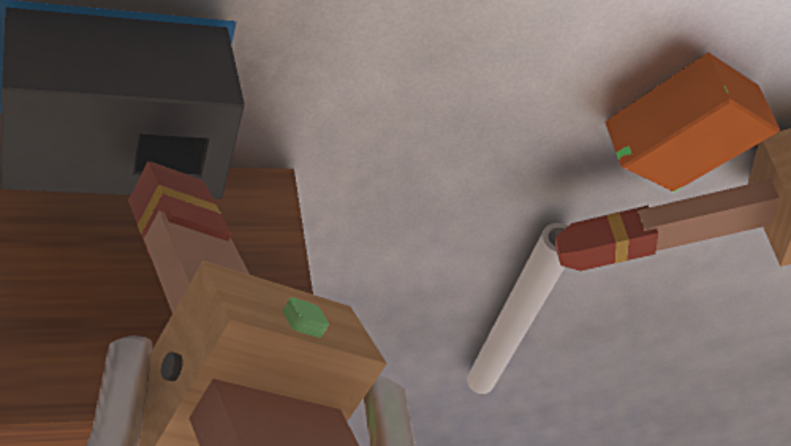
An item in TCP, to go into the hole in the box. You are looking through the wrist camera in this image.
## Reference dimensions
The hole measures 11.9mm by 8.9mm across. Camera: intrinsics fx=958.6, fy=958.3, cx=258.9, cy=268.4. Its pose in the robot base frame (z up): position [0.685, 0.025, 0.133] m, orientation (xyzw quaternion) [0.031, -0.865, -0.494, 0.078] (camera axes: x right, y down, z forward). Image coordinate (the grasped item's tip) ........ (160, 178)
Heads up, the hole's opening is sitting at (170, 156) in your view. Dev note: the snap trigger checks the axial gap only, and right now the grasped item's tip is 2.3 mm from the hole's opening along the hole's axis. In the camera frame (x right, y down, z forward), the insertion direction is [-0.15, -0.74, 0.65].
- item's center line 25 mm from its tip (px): (193, 250)
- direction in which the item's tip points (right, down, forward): [-0.29, -0.54, 0.79]
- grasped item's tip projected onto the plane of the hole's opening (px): (159, 170)
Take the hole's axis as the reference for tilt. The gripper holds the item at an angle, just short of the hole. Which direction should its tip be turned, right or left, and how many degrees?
Right, 9.0 degrees
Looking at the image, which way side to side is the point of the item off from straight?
Left
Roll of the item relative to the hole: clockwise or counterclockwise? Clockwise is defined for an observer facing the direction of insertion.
clockwise
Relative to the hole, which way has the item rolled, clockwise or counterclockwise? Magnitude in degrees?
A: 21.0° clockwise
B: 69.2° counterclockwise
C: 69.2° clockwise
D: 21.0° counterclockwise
A
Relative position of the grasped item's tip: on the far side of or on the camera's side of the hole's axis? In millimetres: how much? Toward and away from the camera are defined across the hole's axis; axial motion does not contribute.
2.9 mm to the far side
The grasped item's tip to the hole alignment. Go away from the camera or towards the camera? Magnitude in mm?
2.9 mm towards
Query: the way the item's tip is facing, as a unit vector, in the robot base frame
[0.15, 0.43, -0.89]
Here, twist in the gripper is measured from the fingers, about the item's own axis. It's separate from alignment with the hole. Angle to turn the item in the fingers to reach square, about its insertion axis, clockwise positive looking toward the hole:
-16.9°
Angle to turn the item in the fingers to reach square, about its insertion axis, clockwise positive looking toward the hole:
-16.9°
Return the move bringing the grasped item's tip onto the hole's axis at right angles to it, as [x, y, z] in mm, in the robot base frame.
[-1.9, -3.2, -0.7]
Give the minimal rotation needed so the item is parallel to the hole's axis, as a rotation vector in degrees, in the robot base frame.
[-14, 7, 1]
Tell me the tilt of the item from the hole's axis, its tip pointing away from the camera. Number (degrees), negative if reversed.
13.2
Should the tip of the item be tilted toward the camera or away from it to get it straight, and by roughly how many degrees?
Toward the camera, 13.2°
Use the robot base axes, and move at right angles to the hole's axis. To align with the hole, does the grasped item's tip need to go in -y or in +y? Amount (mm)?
3.2 mm -y
